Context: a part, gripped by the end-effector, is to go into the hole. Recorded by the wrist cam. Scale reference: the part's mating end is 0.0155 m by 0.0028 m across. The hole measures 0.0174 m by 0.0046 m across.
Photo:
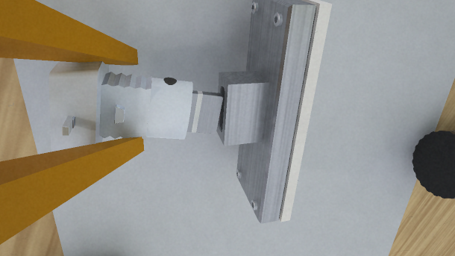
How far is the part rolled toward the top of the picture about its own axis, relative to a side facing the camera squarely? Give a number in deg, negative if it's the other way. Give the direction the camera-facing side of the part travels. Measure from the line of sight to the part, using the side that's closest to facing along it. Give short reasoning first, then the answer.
Across its tip, its midline runs from x=215, y=131 to x=222, y=95
Square to the camera, that would run from x=217, y=134 to x=220, y=93
So it's rolled about 27° toward the bottom of the picture
Final answer: -27
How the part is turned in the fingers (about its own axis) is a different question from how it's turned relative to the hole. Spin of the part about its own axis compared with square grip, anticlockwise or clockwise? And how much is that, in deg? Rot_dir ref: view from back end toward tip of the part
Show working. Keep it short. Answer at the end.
Across its tip, its midline runs from x=215, y=131 to x=222, y=95
Square in the fingers, that would run from x=217, y=134 to x=220, y=93
So it's rolled about 26° clockwise
Final answer: Clockwise, 26°
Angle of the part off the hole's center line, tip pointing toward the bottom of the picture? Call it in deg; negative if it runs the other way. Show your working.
Tip at x=218, y=113
50 mm back along its center line: x=69, y=101
If it were straight, that would be at x=68, y=126
The difference has a component of 24.7 px toward the top of the picture
At about 3.11 px/mm, that's 24.7 / 3.11 = 7.9 mm
Its back end leans asin(7.9 / 50) = 9° that way, so its tip points toward the bottom of the picture
Final answer: 9
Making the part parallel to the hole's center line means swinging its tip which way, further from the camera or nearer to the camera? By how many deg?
Further, 1°
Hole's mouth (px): x=221, y=109
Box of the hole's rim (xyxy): [218, 86, 224, 131]
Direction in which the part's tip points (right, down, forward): [0.96, 0.09, 0.27]
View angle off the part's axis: 76°
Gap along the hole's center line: 1.2 mm
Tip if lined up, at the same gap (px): x=218, y=109
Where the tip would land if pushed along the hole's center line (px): x=222, y=113
